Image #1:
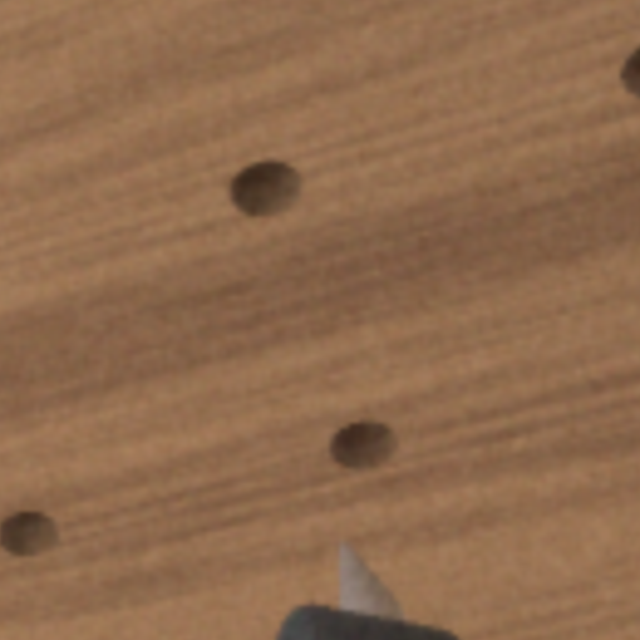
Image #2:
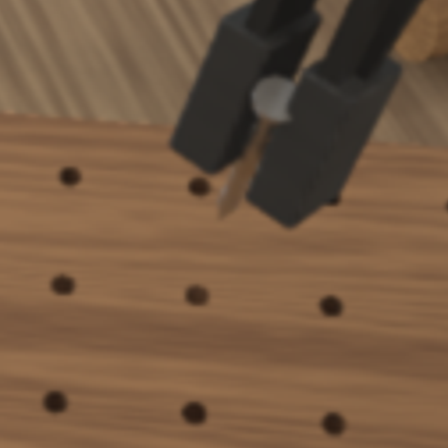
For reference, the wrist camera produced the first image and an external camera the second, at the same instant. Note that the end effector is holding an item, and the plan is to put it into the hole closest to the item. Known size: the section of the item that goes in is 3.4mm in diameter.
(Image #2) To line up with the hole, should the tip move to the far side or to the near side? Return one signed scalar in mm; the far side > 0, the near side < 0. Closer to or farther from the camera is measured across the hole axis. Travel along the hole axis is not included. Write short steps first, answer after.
Image #2: tip at (220, 218), hole at (197, 295)
Image #1: tip at (345, 545), hole at (265, 189)
Let g be the gap along the axis, d the offset away from image #2's camera, and s the offset to the right in image #2
s ≈ 0.9 mm
In image #2 it looks 12.9 mm out along the axis: 0.55 g + 0.84 d = 12.9
In image #1 it looks 20.2 mm out along the axis: 0.62 g - 0.78 d + 0.02 s = 20.2
Solving: g = 28.4 mm, d = -3.3 mm
Answer: 3.3

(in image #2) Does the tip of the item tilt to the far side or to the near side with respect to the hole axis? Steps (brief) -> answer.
Tip at (220, 218)
30 mm back along its center line: (267, 121)
If it were straight, that would be at (246, 104)
The difference has a component of 11.8 px to the near side
At about 5.28 px/mm, that's 11.8 / 5.28 = 2.2 mm
Its tail end leans asin(2.2 / 30) = 4° that way, so its tip points to the far side
Answer: far side
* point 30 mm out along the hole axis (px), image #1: (326, 528)
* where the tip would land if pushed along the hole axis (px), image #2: (199, 311)
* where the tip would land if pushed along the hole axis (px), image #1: (286, 225)

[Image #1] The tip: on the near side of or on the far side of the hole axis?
far side

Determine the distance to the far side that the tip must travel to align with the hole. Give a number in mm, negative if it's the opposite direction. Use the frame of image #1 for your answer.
-3.2
